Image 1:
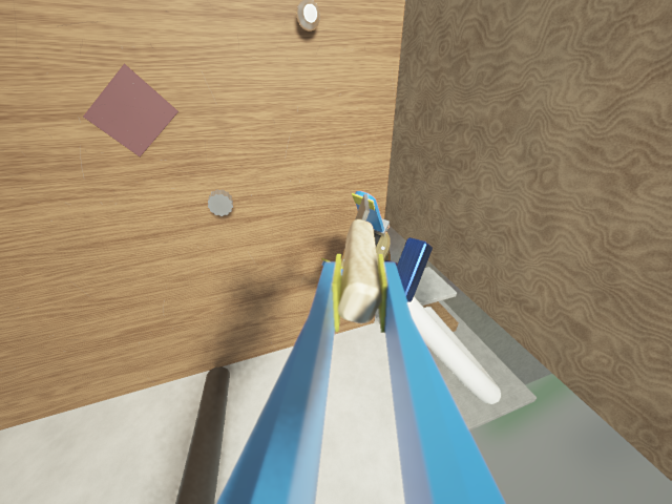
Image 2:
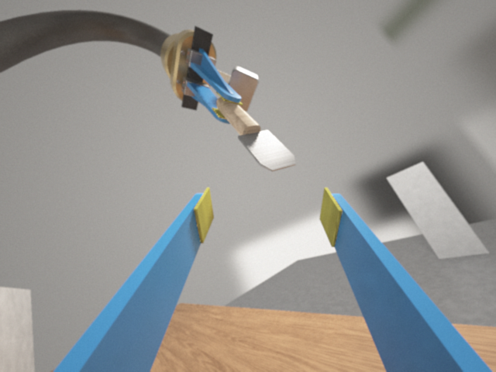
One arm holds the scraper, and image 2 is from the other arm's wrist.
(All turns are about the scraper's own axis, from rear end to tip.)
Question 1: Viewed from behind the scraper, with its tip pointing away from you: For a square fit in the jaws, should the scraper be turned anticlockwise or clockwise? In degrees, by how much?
19° anticlockwise
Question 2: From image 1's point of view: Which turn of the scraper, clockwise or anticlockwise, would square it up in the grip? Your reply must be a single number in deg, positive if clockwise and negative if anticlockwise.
-19
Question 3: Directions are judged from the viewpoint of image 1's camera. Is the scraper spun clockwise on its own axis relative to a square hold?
Yes
